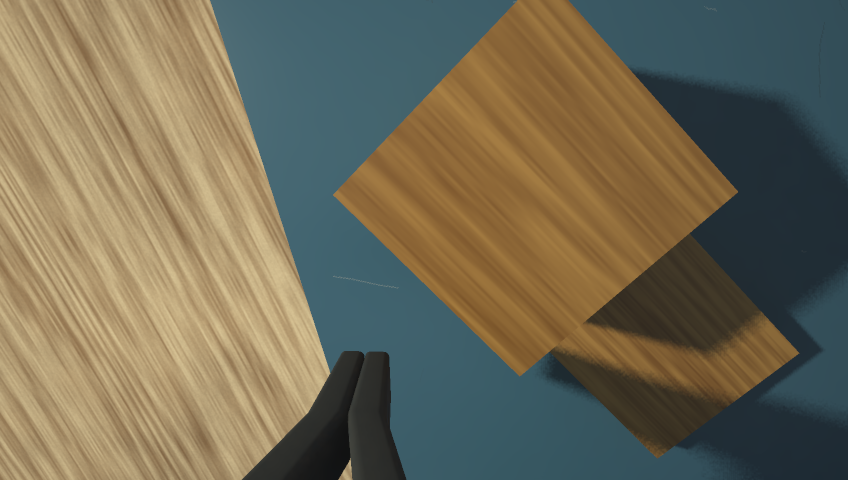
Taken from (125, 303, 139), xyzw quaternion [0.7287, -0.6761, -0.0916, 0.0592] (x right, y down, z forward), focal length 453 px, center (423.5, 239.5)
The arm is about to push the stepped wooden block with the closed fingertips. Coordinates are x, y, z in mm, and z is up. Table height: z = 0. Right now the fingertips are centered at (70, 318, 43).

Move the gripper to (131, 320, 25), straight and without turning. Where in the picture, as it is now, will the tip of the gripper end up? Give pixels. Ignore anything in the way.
(378, 110)

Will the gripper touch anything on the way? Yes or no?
Yes

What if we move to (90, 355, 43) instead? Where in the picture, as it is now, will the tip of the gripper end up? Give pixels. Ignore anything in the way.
(205, 282)

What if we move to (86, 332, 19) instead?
(332, 277)

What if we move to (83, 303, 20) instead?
(434, 299)
